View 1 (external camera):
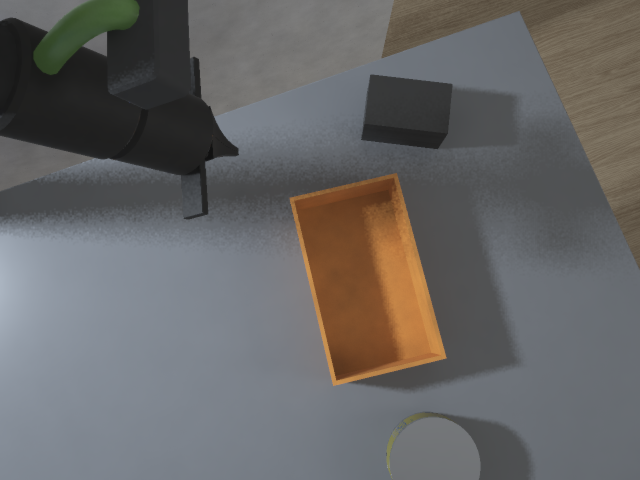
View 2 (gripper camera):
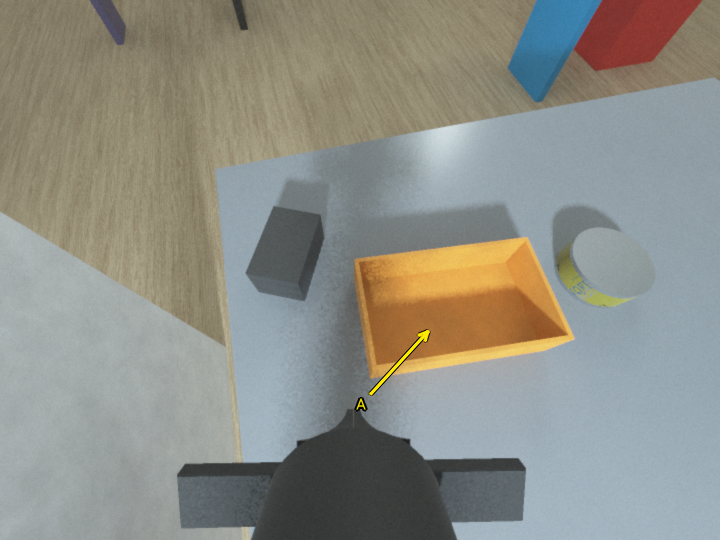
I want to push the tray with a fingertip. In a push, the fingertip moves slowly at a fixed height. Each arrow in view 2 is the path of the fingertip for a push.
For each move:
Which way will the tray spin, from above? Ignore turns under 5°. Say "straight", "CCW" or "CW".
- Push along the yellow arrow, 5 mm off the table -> CW
